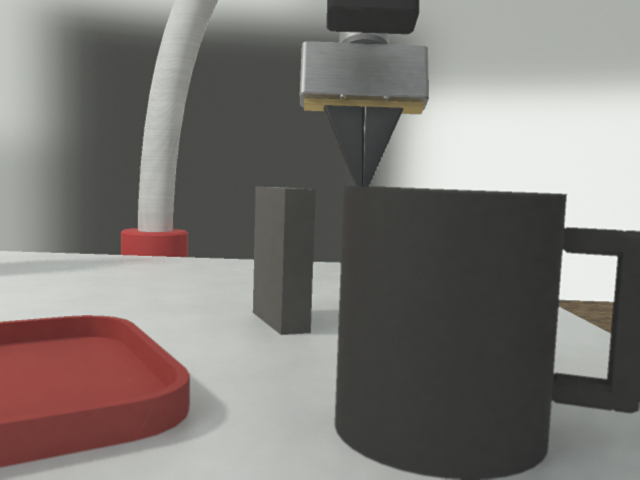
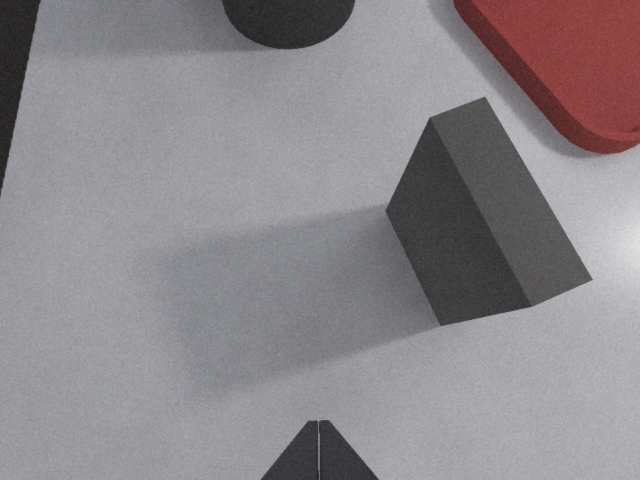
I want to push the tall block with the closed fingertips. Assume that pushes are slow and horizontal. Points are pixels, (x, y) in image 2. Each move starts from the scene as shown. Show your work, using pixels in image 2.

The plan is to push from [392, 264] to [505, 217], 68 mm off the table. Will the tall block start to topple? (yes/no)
Center of mass: [458, 235]
The push is 68 mm up, and the edge of the base is 10 mm past the center of mass.
Tipping takes table friction over about 0.1, and most tables have more.
Answer: yes

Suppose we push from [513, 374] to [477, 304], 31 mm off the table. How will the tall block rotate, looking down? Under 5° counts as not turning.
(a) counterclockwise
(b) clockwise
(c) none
Center of mass: [458, 235]
The line of the push goes through the center of mass.
That leaves almost no lever to turn it.
Answer: c

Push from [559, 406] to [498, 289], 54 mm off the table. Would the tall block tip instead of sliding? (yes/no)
Center of mass: [458, 235]
The push is 54 mm up, and the edge of the base is 32 mm past the center of mass.
Tipping takes table friction over about 0.6, and most tables have less.
Answer: no
